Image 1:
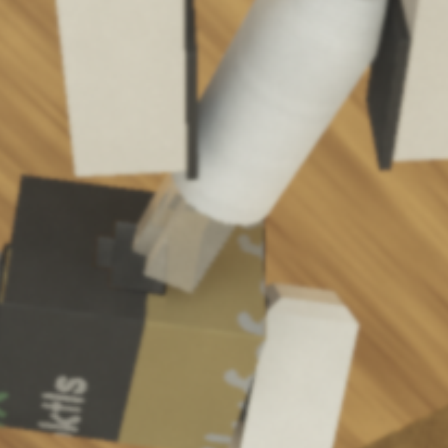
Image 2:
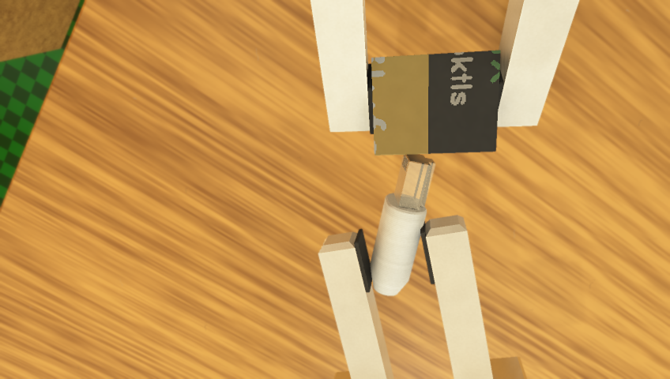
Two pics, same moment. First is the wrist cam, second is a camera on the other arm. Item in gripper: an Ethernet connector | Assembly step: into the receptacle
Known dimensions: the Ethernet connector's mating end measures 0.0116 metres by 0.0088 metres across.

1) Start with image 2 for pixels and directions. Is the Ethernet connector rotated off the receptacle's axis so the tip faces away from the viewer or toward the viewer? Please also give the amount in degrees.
0°
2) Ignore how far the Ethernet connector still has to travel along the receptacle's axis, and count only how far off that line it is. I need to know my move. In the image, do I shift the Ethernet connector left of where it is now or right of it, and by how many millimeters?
Right of it, 4 mm
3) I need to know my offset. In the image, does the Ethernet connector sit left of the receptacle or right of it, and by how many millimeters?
Left of it, 4 mm
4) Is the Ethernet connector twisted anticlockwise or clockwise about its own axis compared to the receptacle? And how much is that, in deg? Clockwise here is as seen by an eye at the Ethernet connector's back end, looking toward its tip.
Clockwise, 6°
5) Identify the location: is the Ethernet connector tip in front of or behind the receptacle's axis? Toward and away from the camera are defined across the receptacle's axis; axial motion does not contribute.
In front
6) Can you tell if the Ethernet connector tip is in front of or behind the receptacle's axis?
In front
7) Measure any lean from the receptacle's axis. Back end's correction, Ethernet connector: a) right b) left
a
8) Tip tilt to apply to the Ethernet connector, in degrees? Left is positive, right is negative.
+14°
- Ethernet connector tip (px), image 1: (173,254)
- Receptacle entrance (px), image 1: (139,256)
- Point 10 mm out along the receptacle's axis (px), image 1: (150,204)
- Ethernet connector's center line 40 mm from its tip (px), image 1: (321,13)
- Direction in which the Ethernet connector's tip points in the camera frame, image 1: [-0.29, 0.60, 0.75]
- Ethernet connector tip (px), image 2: (417,157)
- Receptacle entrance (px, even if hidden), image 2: (430,146)
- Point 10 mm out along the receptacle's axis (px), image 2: (429,177)
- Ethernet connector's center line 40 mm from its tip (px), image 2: (389,269)
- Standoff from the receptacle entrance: 3 mm
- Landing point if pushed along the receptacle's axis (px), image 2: (417,147)
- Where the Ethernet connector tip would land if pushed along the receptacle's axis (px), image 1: (169,270)
